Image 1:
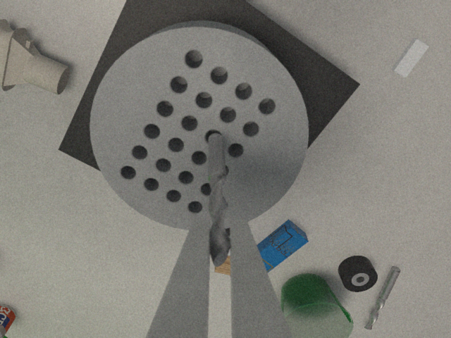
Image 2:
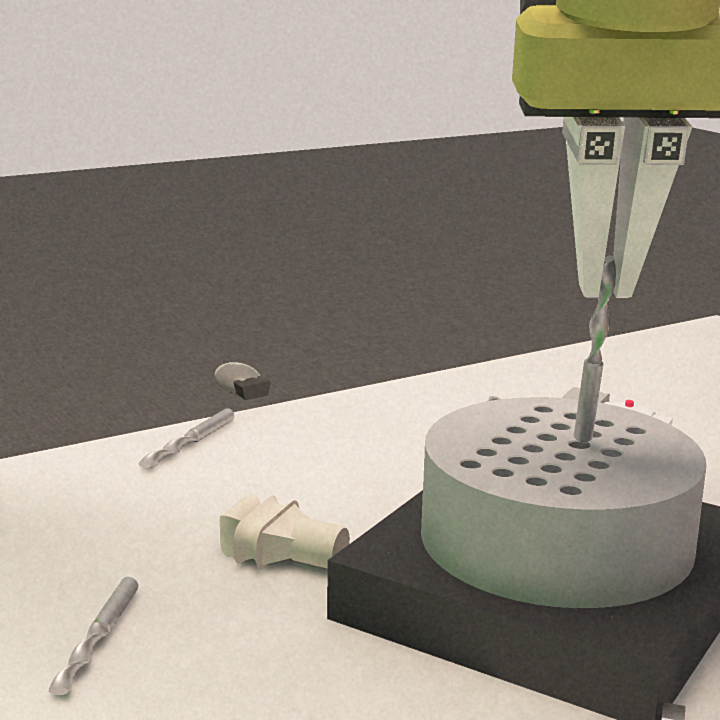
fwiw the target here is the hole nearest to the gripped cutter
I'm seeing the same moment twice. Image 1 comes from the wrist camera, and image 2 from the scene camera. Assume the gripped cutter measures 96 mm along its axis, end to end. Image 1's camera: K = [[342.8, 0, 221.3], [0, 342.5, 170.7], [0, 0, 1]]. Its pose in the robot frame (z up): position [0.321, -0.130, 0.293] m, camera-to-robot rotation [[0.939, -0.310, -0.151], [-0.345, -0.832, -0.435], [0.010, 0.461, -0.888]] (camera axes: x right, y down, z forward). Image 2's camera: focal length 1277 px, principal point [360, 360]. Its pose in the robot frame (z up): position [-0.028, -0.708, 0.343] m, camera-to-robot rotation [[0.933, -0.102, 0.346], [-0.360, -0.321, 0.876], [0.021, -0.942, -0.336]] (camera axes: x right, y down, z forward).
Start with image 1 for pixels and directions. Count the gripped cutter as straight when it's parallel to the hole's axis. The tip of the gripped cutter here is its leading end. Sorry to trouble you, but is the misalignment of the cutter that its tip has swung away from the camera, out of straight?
No

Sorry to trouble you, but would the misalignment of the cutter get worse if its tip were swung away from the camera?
No

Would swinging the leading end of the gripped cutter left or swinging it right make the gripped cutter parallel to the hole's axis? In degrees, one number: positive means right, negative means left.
2

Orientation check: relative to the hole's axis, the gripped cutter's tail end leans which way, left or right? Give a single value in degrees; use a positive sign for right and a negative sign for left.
2

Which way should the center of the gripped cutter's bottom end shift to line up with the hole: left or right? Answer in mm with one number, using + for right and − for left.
-2
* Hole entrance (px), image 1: [213, 137]
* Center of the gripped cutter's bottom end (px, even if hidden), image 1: [215, 139]
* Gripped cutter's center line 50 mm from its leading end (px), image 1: [217, 188]
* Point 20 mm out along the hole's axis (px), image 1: [212, 150]
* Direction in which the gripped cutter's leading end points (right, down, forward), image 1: [-0.03, -0.56, 0.83]
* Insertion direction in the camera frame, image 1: [-0.01, -0.46, 0.89]
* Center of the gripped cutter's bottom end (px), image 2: [582, 438]
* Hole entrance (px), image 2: [579, 444]
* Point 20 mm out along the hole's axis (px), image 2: [582, 407]
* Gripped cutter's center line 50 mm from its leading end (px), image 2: [595, 347]
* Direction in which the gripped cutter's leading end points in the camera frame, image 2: [-0.05, 0.89, 0.44]
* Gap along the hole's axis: 3 mm
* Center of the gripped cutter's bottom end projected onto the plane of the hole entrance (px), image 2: [582, 444]
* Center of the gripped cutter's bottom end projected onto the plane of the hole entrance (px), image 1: [215, 137]

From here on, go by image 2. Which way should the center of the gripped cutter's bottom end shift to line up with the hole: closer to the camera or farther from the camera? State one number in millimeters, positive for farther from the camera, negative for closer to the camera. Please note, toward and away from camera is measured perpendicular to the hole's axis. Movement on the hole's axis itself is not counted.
0

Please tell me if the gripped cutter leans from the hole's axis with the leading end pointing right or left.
Left

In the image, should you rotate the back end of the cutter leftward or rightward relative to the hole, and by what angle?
Leftward, 3°
